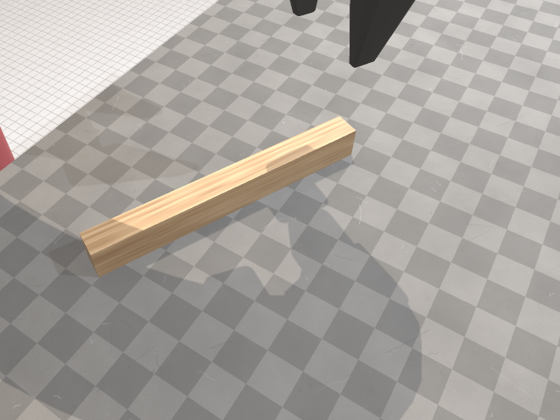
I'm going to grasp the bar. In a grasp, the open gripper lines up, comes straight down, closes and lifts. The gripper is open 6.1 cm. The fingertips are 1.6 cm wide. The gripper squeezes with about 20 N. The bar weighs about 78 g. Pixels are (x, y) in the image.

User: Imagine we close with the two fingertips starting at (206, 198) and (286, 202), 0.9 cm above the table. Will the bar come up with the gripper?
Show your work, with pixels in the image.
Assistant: Way in: a finger hits the bar at (199, 179).
Answer: No.
